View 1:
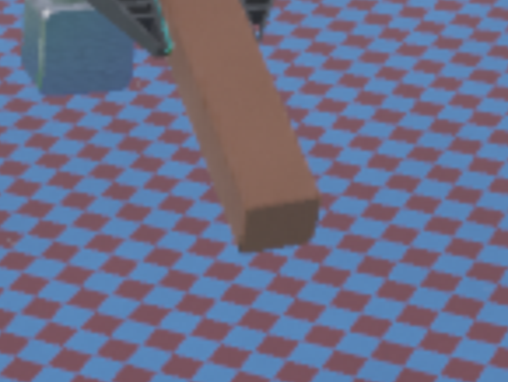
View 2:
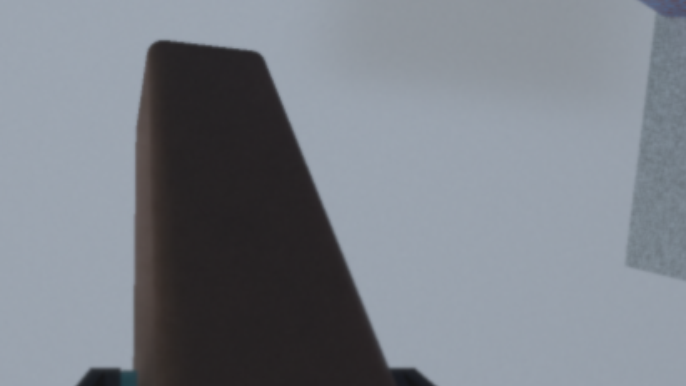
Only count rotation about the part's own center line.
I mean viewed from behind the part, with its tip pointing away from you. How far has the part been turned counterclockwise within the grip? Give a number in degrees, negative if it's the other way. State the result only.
-7
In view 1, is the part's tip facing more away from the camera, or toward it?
Toward
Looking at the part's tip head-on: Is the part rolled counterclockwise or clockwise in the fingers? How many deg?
Counterclockwise, 7°
